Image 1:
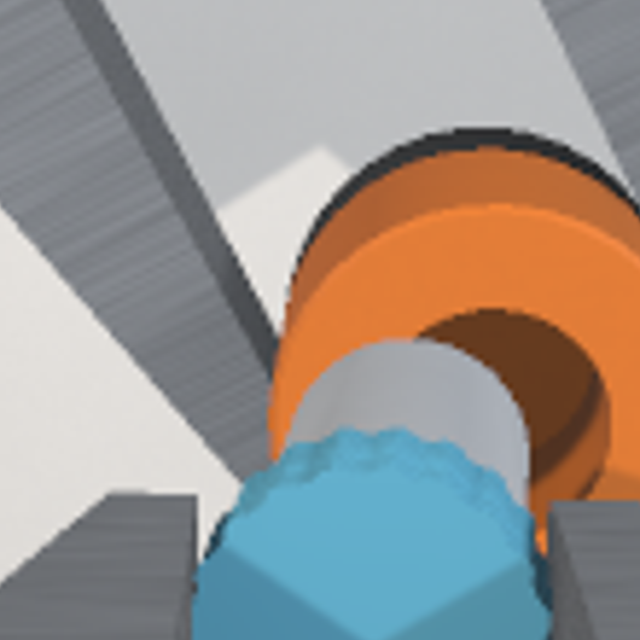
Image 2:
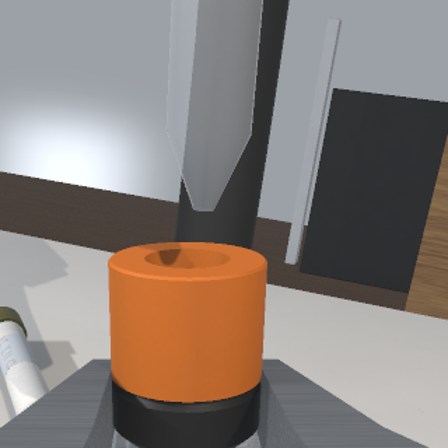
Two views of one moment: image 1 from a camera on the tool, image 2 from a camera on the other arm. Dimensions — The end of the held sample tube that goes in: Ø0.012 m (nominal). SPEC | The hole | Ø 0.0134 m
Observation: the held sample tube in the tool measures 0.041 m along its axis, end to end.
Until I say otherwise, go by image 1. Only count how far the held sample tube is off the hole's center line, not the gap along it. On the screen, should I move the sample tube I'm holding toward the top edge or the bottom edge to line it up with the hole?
bottom
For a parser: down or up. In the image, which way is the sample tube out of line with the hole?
up
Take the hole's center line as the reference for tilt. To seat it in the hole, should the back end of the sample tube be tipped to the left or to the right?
right
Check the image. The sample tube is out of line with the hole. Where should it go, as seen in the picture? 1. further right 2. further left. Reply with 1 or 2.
1
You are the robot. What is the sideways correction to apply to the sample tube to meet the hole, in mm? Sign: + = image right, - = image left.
+4.1 mm
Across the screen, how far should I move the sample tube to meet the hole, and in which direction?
4.1 mm to the right
